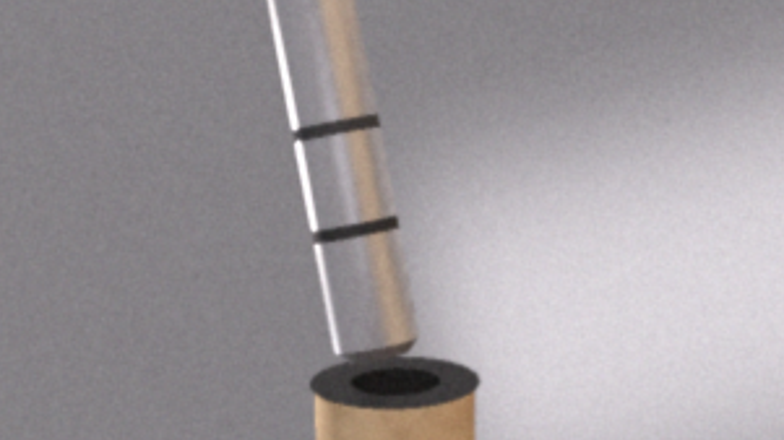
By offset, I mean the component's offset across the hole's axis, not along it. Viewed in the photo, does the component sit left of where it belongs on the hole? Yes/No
Yes
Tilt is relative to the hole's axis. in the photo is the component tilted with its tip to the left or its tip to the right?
right
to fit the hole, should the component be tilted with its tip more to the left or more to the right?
left
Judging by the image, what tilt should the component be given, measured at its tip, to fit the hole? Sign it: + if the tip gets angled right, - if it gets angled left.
-10°
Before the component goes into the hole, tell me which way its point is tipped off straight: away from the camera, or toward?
Toward
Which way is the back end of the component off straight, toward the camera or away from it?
Away from the camera, by 11°.
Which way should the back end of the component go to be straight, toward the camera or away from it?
Toward the camera, by 11°.
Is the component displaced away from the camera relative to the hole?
No
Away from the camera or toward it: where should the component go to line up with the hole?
Away from it
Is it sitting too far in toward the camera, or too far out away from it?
Too far in toward the camera
